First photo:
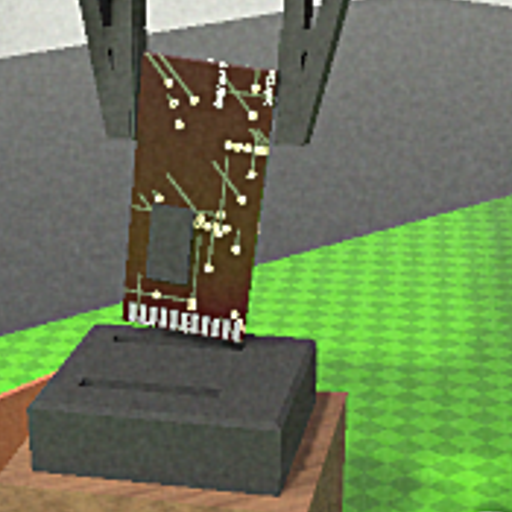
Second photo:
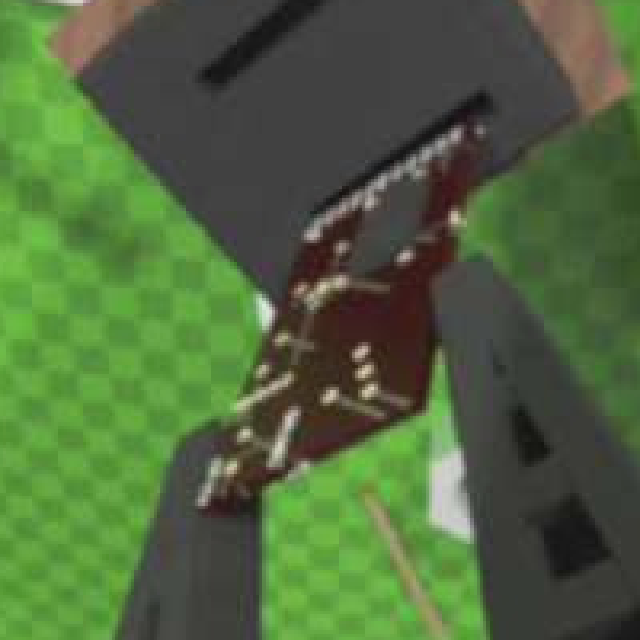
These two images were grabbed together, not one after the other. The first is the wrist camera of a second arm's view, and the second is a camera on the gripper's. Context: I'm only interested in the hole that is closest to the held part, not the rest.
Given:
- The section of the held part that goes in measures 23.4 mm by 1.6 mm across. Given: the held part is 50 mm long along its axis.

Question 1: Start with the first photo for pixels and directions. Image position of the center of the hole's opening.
(178, 342)
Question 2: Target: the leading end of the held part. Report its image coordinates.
(182, 330)
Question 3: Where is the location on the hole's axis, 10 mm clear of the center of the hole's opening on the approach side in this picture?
(177, 292)
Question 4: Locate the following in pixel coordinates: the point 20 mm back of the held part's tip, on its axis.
(193, 229)
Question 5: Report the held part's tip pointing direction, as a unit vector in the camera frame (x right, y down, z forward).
[-0.07, 0.86, 0.50]
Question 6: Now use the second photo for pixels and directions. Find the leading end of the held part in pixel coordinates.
(392, 177)
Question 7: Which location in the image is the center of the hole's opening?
(399, 164)
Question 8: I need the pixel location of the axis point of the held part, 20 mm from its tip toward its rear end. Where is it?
(363, 268)
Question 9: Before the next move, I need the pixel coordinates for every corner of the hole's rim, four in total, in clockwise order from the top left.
(306, 212), (483, 87), (500, 112), (324, 234)
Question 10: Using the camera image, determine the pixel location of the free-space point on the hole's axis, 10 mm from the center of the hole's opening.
(395, 200)
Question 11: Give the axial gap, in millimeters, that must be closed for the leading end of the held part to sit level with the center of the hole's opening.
2.5 mm
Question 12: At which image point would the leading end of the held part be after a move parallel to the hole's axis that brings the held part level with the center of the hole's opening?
(393, 169)
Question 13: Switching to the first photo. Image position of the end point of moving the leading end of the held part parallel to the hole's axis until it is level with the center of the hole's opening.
(182, 342)
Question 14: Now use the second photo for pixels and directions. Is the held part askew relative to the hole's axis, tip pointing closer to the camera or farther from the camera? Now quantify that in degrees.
4 degrees closer
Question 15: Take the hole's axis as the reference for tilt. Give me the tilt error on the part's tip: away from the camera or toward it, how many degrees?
Toward the camera, 4°
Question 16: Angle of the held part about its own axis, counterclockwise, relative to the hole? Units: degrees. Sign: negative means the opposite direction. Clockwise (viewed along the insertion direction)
0
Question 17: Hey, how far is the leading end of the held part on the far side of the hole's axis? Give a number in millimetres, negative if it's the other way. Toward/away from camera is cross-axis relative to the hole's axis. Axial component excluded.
0.6
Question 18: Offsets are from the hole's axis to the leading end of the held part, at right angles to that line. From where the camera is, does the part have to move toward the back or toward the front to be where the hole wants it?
front
